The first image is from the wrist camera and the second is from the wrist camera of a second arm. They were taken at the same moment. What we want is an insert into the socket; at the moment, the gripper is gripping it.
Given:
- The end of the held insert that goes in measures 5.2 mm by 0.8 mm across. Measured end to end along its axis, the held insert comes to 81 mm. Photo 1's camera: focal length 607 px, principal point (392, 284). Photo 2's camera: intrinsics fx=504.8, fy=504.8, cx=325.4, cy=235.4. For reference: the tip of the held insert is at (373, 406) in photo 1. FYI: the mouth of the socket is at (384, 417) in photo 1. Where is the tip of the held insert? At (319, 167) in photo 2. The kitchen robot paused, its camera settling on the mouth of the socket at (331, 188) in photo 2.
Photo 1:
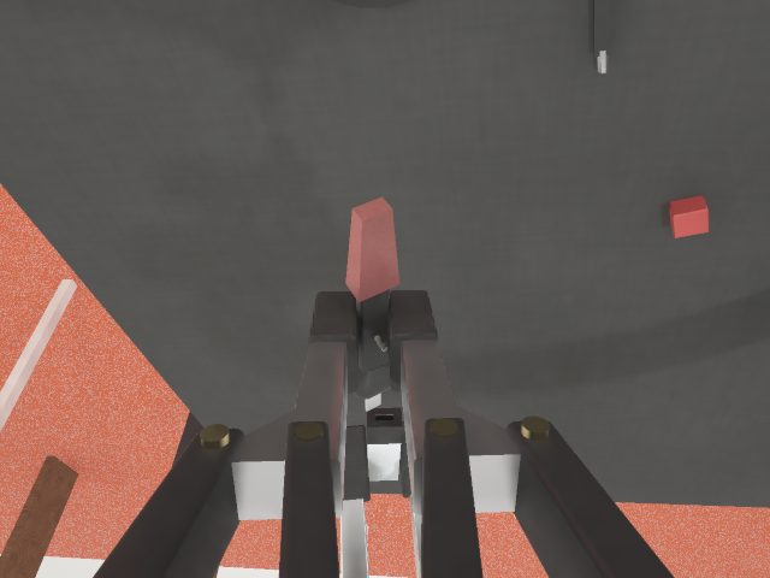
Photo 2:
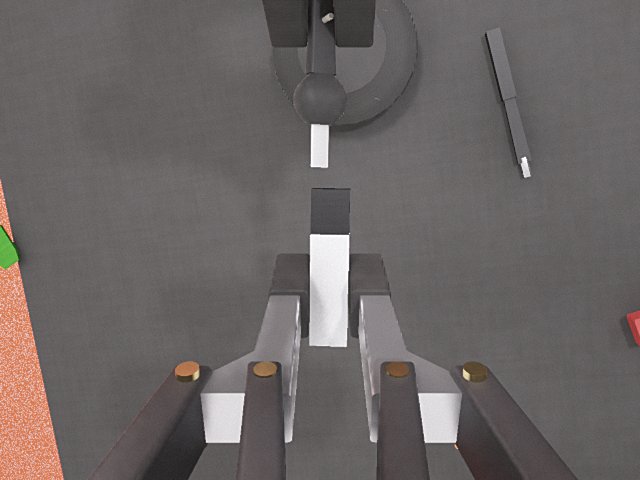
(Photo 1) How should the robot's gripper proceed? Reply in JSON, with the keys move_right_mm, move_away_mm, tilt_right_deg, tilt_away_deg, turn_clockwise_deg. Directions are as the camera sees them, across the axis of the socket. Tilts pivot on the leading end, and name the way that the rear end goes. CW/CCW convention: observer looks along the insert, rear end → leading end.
{"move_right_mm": 3.4, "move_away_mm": -0.5, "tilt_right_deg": 0, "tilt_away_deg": -1, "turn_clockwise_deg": 28}

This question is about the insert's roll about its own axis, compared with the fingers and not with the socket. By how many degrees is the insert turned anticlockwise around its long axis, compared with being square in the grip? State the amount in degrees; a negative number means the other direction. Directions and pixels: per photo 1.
28

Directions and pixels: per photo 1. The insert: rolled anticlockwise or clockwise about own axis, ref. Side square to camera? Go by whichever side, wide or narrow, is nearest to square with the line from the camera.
Anticlockwise

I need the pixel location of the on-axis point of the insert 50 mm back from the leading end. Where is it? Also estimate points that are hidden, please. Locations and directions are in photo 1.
(372, 305)

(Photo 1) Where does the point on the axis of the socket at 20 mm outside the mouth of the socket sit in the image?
(385, 385)

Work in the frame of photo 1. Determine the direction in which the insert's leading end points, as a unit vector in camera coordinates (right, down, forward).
[-0.02, 0.64, 0.77]

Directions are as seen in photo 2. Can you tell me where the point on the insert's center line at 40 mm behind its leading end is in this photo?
(321, 18)

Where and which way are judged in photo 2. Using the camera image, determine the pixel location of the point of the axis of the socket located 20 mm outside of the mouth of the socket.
(332, 115)

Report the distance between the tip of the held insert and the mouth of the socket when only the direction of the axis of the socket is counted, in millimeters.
5.9 mm

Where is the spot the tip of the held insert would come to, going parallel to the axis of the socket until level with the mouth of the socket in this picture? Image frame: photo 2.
(319, 188)

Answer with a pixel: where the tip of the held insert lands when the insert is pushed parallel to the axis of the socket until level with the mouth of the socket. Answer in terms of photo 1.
(373, 415)
